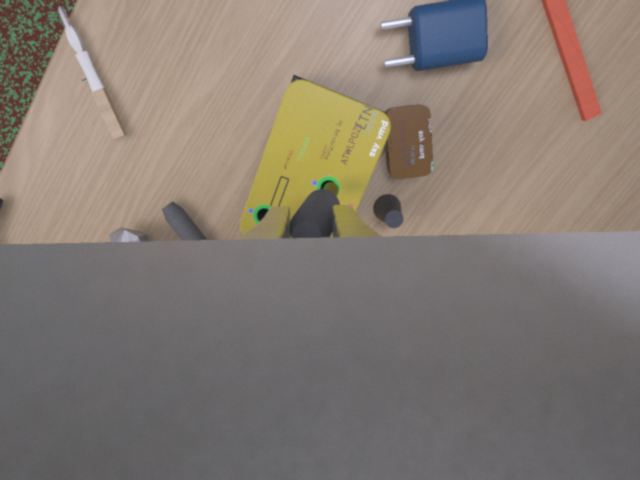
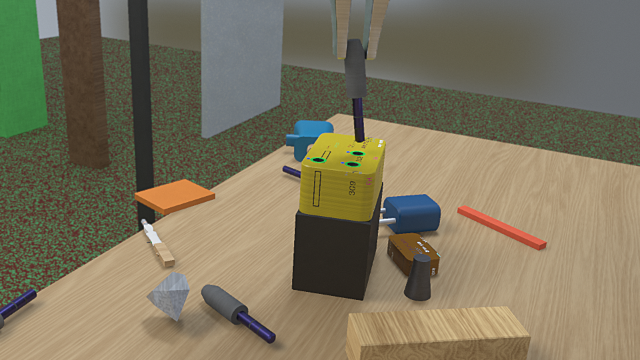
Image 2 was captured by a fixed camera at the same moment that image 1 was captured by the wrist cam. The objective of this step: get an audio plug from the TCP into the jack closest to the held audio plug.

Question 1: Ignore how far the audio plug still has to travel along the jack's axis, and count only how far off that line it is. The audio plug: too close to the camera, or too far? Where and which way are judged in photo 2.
Too far

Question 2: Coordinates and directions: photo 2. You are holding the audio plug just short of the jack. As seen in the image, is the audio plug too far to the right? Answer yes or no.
Yes

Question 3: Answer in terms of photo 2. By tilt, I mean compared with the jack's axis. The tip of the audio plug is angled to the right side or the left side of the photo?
It is angled to the right side.

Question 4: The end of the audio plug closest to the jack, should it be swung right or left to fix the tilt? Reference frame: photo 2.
It should be swung left.
